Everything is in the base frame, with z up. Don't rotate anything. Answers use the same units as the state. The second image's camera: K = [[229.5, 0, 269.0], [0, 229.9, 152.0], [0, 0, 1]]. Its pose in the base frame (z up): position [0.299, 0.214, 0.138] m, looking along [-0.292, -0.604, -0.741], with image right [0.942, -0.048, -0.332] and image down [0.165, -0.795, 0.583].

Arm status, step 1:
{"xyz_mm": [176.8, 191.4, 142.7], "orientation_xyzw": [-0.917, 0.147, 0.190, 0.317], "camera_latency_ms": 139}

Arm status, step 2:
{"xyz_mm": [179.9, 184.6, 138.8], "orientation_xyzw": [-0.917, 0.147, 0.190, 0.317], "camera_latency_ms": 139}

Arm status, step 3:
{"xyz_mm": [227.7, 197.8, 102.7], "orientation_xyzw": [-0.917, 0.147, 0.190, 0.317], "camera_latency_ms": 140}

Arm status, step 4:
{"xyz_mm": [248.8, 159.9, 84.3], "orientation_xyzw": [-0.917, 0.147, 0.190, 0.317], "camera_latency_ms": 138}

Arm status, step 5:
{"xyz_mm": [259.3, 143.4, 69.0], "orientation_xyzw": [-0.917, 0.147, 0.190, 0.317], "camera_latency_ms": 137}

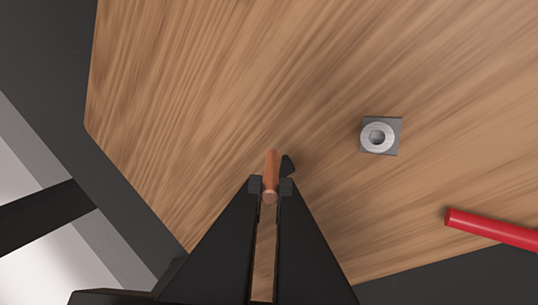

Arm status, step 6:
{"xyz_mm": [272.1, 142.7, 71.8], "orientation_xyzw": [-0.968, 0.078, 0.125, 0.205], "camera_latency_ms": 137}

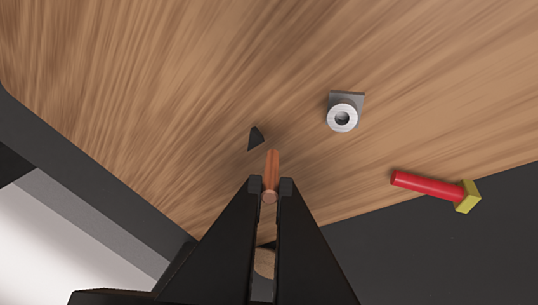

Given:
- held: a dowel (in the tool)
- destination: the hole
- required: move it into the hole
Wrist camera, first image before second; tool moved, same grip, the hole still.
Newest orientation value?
[-0.968, 0.078, 0.125, 0.205]
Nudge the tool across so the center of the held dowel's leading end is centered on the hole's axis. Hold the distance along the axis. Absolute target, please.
[305.4, 164.0, 66.0]
